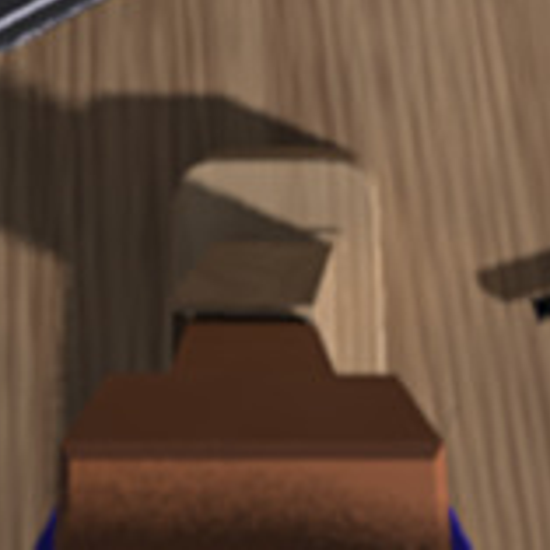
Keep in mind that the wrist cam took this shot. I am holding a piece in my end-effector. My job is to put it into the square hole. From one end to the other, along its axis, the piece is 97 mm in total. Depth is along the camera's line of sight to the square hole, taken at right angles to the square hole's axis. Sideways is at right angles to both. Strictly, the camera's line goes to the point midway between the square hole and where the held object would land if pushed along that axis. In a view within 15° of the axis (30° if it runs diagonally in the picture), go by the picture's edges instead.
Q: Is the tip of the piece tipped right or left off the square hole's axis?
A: Left
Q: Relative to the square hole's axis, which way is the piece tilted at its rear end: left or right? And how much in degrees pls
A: 4.3° right
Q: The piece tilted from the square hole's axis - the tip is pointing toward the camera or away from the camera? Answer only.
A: Away
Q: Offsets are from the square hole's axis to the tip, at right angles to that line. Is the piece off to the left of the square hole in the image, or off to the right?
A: It's off to the right.
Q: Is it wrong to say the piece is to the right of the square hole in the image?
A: No
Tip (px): (252, 401)
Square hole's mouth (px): (239, 391)
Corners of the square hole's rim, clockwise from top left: (172, 311), (306, 315), (310, 477), (170, 470)
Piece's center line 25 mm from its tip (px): (252, 440)
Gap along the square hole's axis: 3 mm
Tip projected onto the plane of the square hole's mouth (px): (255, 394)
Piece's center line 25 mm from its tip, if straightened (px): (225, 469)
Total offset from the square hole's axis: 3 mm
